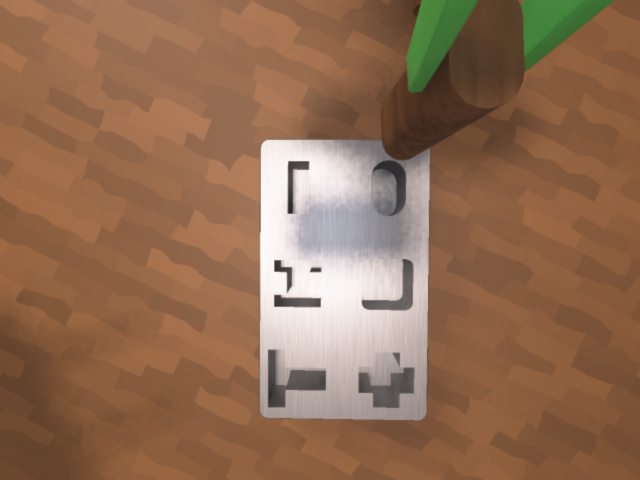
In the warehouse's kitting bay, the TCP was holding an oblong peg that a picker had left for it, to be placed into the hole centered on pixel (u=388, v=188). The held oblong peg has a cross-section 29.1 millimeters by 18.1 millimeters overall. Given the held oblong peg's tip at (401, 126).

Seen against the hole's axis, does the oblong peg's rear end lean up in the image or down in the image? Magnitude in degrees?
Down, 1°
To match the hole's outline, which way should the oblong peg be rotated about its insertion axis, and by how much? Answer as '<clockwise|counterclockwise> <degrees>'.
clockwise 3
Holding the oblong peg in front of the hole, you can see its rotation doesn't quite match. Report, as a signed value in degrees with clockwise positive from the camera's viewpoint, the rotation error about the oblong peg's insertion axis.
-3 degrees
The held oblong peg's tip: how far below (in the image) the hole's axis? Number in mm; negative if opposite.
-22
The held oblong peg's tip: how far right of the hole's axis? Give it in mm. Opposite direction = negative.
0
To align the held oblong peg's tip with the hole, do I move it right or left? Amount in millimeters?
0 mm
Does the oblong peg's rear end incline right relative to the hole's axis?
Yes
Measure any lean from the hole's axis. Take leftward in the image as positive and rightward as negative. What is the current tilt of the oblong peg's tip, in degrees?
4°
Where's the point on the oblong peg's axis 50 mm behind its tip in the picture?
(446, 83)
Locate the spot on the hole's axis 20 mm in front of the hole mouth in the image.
(395, 183)
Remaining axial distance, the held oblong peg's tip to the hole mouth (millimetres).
Hard to tell from nearly end-on: roughly 32 to 54 mm. A look from the side would help.
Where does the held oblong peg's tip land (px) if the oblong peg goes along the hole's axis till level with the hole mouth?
(388, 146)
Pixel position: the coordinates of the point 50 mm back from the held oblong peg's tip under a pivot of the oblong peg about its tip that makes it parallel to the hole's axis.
(434, 80)
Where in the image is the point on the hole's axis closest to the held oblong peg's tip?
(402, 178)
